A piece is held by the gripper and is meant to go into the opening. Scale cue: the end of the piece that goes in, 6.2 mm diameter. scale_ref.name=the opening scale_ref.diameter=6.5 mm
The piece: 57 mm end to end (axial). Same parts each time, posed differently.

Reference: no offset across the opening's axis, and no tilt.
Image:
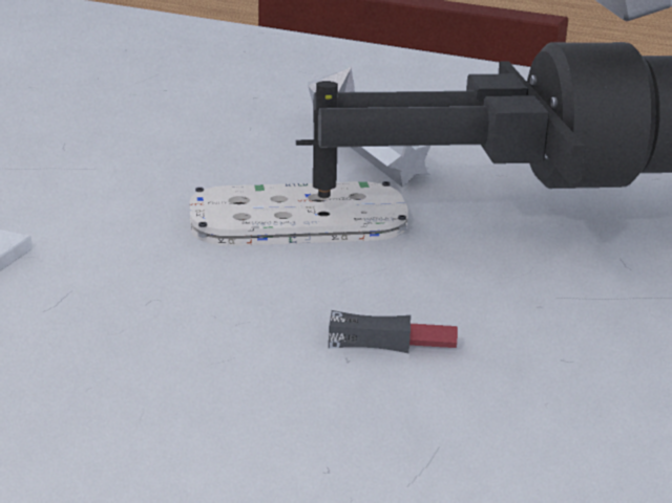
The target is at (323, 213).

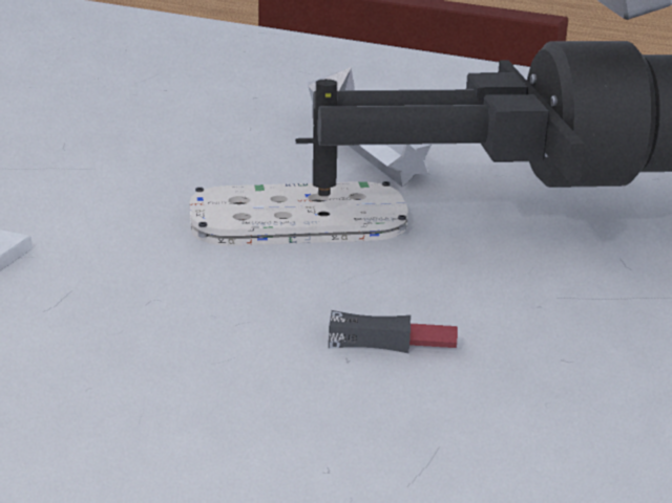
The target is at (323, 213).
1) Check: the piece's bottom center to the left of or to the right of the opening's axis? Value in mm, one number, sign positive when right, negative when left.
0.0
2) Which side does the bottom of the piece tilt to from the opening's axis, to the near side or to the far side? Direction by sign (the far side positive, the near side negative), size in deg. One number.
0
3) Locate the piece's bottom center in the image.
(324, 194)
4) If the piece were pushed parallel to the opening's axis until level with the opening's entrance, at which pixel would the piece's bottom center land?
(323, 213)
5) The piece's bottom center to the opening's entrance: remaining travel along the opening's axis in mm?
10.5 mm

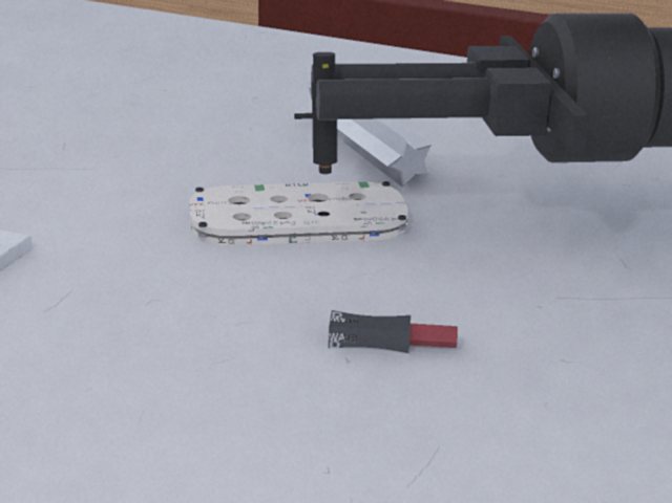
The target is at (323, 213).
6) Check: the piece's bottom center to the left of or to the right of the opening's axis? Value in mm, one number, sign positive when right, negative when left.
+0.3
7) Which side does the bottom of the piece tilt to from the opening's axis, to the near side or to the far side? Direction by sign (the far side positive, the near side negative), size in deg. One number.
-5
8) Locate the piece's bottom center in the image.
(325, 172)
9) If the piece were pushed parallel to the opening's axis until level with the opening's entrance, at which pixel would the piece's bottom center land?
(324, 219)
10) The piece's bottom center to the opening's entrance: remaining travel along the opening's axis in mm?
24.8 mm

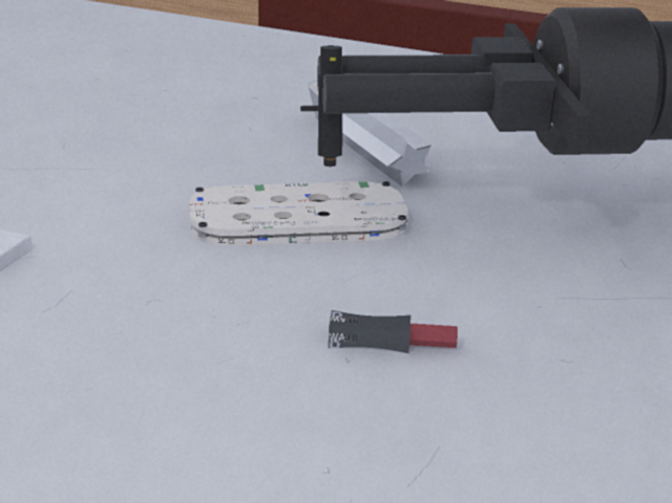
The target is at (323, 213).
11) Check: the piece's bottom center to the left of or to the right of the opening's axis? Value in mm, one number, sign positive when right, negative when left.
+2.4
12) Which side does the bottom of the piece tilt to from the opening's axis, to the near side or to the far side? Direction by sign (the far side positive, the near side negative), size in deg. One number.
-6
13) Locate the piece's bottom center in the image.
(329, 165)
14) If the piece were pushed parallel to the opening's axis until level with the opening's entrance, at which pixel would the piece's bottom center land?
(328, 214)
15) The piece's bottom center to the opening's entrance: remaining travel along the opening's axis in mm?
25.9 mm

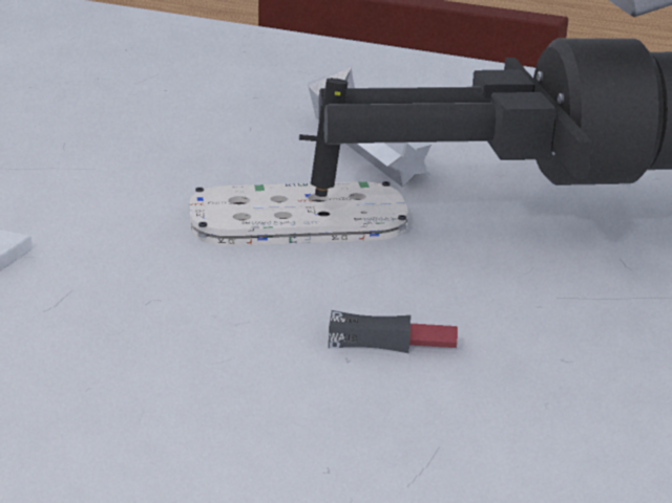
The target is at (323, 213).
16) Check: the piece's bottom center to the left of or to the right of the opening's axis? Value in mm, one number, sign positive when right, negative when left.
-1.6
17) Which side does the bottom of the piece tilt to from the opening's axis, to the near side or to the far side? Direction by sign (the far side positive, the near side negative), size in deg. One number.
-4
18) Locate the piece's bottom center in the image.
(320, 194)
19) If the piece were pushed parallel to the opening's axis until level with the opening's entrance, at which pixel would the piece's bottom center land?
(320, 217)
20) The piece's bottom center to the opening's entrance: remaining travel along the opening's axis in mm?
11.8 mm

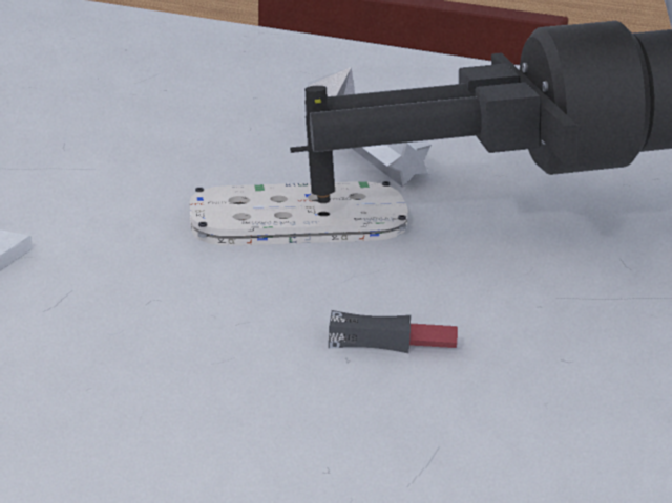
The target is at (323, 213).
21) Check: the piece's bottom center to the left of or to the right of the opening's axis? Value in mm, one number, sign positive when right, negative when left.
0.0
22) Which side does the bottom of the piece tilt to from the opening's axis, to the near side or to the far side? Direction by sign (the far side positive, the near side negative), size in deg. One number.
-2
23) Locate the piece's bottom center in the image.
(324, 201)
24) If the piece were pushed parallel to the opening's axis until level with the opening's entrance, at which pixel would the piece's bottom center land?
(323, 216)
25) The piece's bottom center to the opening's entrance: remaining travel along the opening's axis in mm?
8.2 mm
